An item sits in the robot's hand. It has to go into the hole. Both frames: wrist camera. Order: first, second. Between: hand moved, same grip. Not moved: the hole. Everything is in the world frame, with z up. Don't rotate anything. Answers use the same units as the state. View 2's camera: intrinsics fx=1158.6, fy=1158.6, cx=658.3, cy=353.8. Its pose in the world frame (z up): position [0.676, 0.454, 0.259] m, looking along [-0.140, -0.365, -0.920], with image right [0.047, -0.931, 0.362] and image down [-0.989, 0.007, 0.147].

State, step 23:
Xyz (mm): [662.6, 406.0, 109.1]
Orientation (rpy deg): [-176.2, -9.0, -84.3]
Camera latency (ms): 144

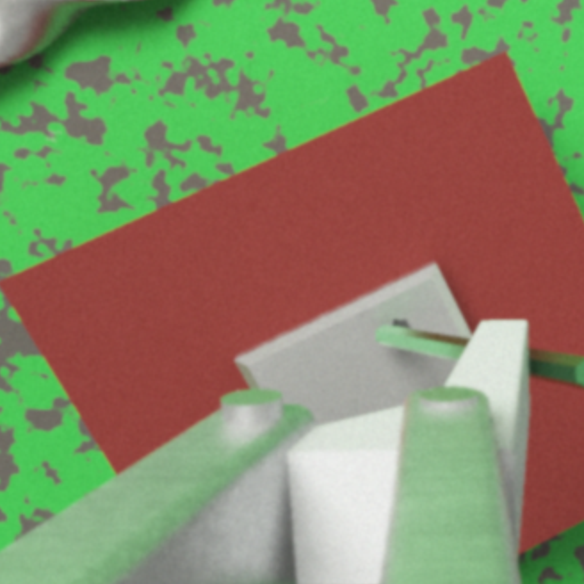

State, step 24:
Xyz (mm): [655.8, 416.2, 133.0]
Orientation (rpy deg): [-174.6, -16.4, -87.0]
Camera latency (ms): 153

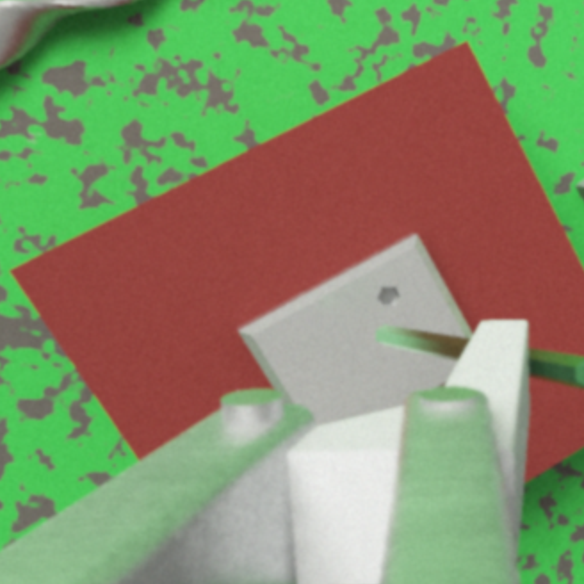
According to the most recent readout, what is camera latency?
153 ms
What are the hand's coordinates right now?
[655.8, 416.2, 133.0]
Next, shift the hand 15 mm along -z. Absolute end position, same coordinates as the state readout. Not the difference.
[655.8, 416.2, 118.0]
